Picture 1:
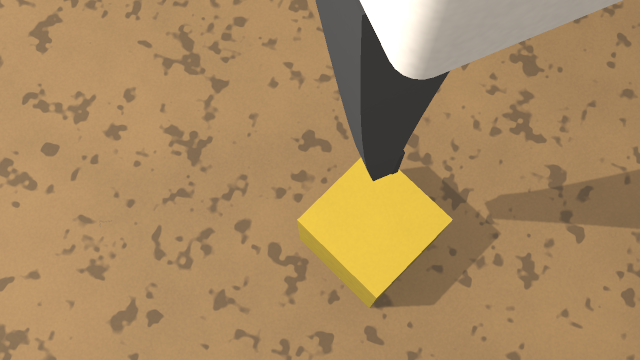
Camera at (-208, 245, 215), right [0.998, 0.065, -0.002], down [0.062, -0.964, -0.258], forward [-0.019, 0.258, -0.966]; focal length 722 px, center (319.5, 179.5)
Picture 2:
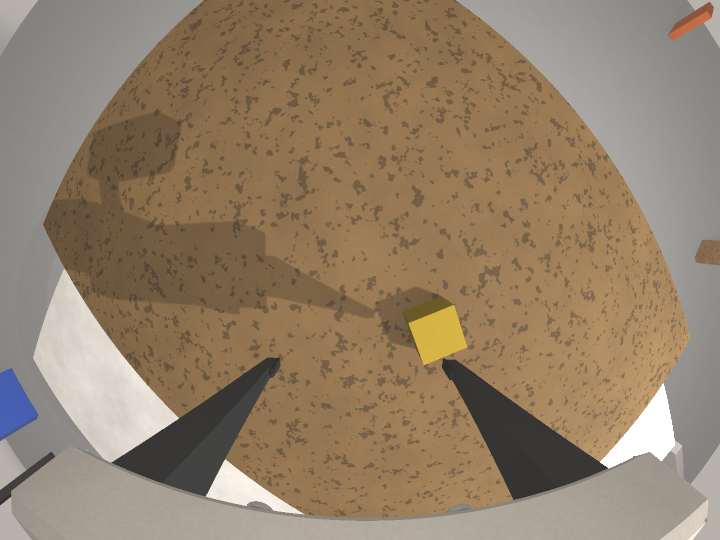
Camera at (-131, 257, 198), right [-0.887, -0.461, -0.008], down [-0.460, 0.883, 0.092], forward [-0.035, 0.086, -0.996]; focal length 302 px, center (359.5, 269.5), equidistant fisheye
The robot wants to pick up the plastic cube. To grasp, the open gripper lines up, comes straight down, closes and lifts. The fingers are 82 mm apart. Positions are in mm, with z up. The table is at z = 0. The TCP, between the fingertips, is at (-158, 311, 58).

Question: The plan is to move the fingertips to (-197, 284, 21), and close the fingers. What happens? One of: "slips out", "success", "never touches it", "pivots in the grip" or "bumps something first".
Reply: success
